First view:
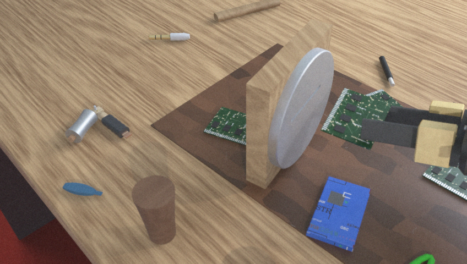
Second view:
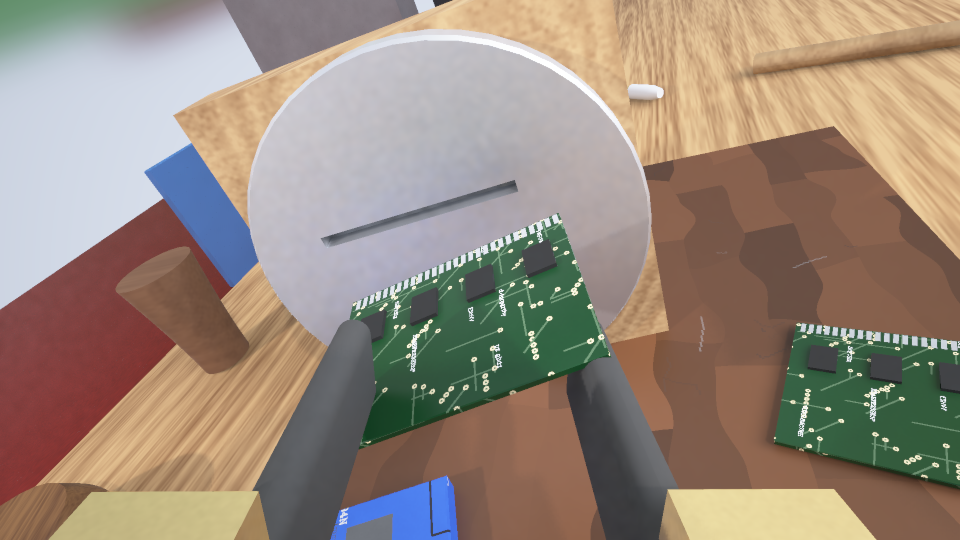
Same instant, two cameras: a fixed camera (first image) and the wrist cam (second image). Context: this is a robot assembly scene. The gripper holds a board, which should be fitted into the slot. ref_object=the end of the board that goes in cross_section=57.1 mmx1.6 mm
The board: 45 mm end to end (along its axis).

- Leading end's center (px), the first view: (332, 108)
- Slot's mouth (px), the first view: (306, 102)
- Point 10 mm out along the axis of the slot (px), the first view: (316, 106)
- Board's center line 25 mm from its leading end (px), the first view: (359, 118)
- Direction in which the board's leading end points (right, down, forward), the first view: [-0.87, -0.37, 0.32]
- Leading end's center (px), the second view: (452, 261)
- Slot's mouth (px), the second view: (416, 215)
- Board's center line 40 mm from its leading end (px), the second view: (454, 388)
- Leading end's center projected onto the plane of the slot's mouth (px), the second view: (457, 219)
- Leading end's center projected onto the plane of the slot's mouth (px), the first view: (311, 100)
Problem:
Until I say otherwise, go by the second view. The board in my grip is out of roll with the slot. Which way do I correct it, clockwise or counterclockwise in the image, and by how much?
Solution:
Clockwise, by 7°.
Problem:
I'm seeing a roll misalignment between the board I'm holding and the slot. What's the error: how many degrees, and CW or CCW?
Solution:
7° CCW
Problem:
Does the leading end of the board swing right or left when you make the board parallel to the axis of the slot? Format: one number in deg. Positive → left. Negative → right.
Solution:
-5
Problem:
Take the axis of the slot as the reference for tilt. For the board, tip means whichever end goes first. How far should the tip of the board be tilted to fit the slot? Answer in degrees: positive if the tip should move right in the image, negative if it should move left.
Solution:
+5°
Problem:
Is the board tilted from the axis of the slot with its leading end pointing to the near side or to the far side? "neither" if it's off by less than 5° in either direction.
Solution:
neither
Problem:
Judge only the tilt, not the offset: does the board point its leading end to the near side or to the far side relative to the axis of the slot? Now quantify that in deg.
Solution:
Near side, 1°
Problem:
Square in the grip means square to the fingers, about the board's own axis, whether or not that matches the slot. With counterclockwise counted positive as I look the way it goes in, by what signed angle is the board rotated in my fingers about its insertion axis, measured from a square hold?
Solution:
26°
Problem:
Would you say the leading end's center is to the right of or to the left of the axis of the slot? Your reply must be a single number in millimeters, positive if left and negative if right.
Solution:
-11.7
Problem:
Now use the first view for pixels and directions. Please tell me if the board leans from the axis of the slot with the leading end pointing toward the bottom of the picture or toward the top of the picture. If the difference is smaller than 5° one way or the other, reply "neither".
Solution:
neither
